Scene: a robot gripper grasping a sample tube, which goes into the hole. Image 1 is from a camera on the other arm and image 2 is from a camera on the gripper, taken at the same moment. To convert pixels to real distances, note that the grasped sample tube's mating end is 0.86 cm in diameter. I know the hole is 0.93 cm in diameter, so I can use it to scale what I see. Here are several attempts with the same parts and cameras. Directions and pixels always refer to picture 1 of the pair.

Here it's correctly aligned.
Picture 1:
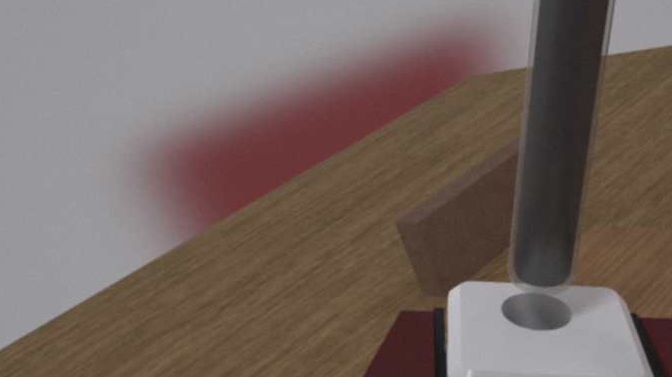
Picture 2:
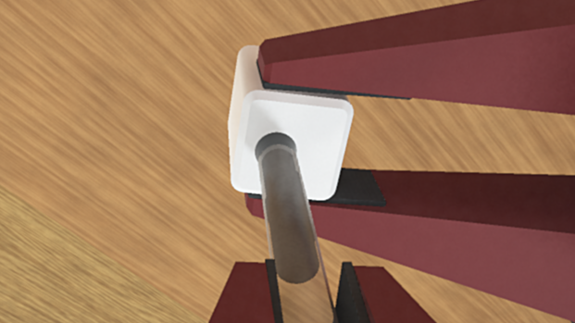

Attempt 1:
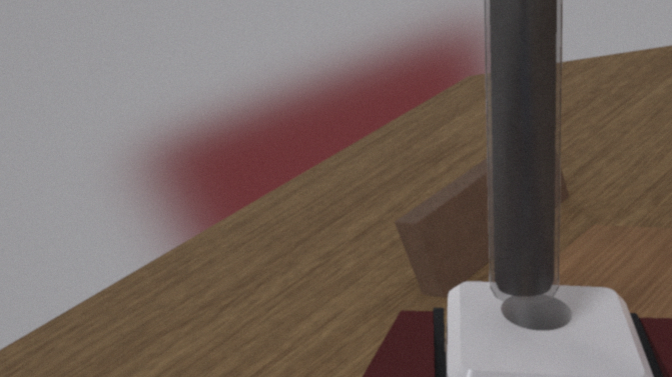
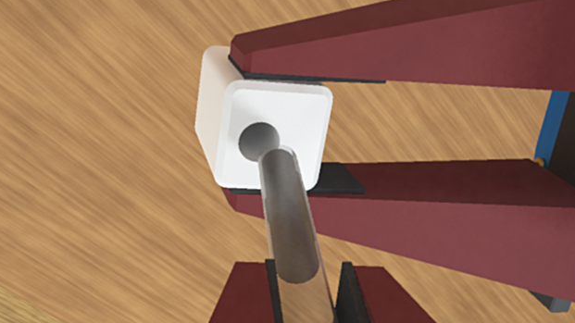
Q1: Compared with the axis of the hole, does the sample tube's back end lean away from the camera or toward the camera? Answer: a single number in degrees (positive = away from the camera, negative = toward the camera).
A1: 7

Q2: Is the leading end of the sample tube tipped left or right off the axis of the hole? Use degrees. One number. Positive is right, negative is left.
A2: 6

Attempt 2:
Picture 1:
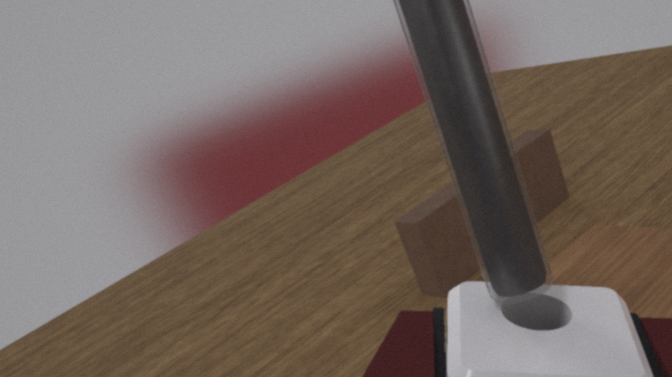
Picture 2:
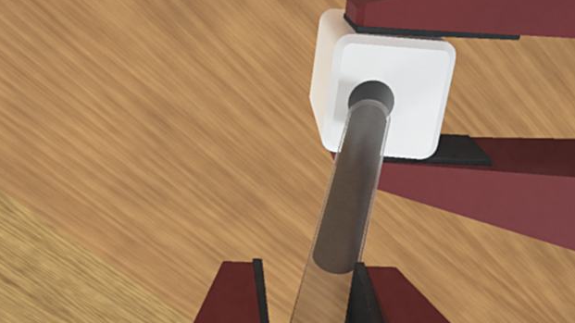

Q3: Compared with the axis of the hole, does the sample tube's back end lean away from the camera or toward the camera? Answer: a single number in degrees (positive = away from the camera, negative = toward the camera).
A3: 11

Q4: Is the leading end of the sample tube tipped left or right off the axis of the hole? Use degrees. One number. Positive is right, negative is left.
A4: 22

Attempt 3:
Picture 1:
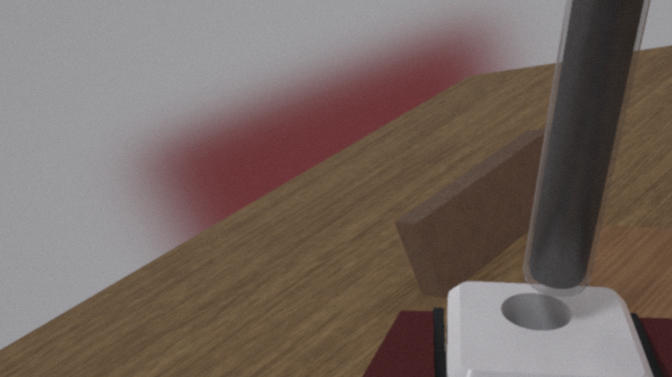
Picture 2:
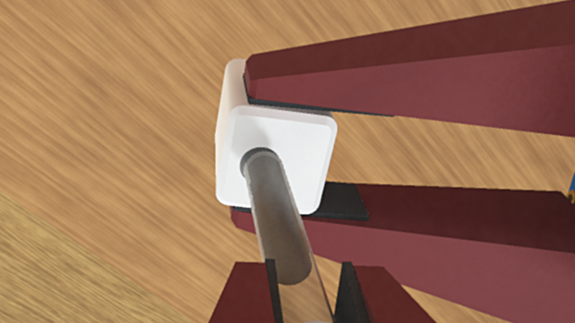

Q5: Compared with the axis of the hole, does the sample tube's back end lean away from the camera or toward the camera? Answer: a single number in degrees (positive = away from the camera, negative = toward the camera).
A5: -2

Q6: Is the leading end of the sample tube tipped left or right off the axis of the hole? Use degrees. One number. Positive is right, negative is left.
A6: -3
